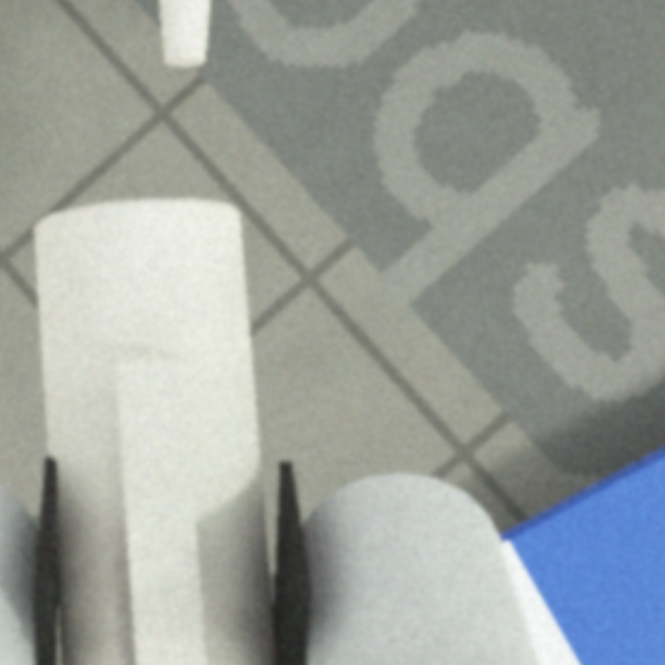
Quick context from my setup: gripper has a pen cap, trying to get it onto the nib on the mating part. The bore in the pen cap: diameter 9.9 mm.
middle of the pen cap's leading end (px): [136, 217]
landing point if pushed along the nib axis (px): [138, 49]
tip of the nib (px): [184, 62]

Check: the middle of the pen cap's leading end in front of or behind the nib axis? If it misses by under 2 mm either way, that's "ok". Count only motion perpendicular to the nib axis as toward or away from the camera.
in front

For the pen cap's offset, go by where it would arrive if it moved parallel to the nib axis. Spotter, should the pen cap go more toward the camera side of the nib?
No
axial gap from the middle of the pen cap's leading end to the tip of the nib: 11.2 mm
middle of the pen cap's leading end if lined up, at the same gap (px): [183, 226]
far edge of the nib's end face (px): [184, 66]

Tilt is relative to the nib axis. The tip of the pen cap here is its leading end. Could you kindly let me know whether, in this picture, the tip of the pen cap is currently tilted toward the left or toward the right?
The tip is tilted toward the left.

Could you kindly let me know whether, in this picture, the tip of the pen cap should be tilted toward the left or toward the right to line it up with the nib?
The tip should be tilted toward the right.

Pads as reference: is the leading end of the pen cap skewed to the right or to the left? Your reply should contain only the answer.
left
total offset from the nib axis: 4.9 mm
